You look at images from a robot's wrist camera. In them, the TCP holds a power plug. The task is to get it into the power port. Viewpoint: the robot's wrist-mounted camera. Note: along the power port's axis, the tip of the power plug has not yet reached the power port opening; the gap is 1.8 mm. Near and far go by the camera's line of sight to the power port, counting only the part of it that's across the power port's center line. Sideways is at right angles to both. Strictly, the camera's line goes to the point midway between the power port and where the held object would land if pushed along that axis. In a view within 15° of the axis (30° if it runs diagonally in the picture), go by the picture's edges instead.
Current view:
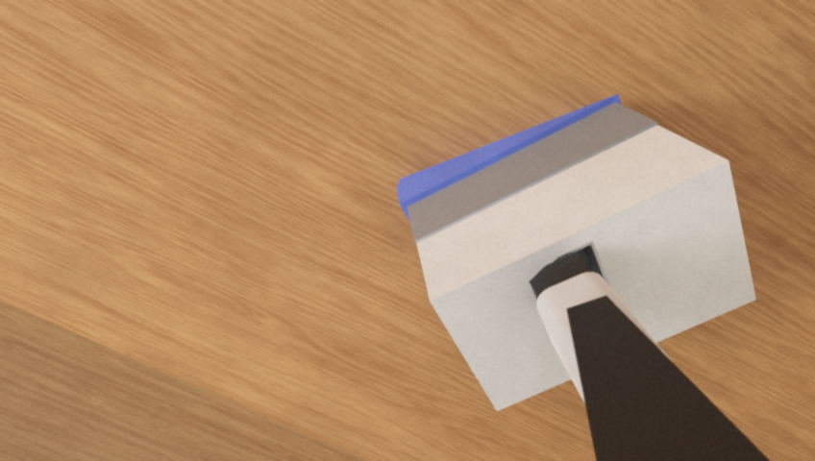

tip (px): (560,287)
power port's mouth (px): (575,281)
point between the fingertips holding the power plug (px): (602,347)
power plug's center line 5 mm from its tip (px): (567,298)
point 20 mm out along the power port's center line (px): (607,327)
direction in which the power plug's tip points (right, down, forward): [-0.10, -0.44, 0.89]
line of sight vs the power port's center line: 41°
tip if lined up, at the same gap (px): (577,285)
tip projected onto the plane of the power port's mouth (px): (557,284)
